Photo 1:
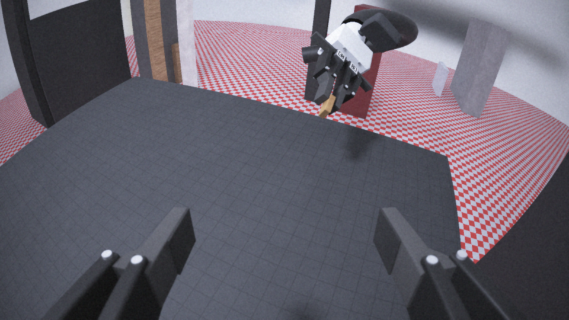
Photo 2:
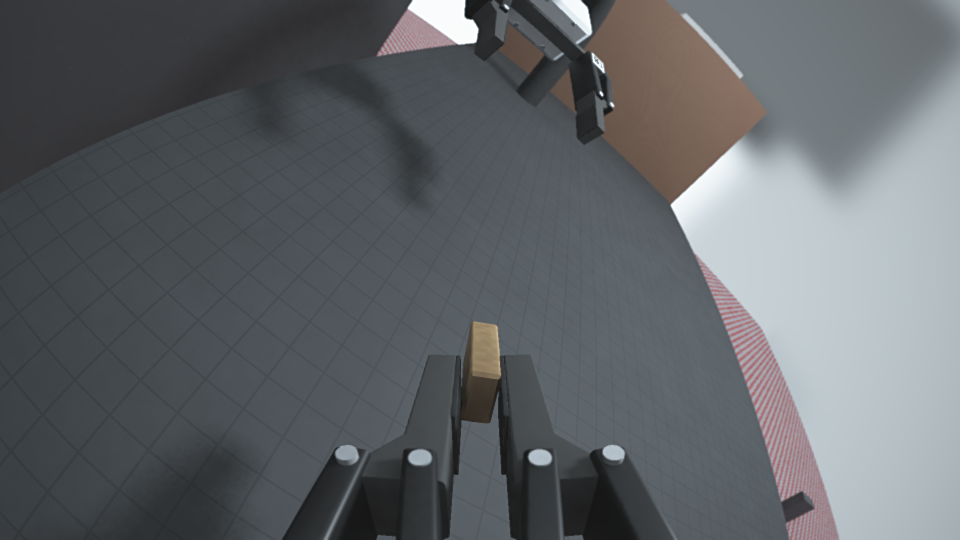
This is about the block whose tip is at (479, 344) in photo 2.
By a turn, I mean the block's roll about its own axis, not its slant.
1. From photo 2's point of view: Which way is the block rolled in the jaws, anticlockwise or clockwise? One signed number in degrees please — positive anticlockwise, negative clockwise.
-10

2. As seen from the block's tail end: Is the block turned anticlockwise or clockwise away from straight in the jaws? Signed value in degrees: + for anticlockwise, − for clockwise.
-10

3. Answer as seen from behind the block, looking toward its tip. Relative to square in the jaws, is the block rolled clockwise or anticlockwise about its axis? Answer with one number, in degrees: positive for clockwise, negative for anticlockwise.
10
